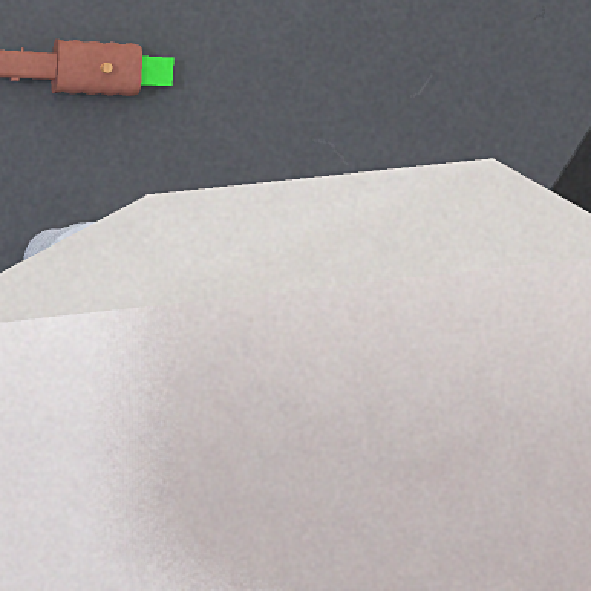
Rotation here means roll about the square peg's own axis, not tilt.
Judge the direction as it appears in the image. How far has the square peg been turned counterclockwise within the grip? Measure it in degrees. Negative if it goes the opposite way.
4.6
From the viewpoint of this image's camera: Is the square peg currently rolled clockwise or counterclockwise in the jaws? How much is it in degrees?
counterclockwise, 4.6 deg
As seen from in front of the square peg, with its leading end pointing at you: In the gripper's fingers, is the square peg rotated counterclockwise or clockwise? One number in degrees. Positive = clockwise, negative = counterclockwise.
4.6
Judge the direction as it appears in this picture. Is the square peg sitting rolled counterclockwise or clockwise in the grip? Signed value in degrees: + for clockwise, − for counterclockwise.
-4.6
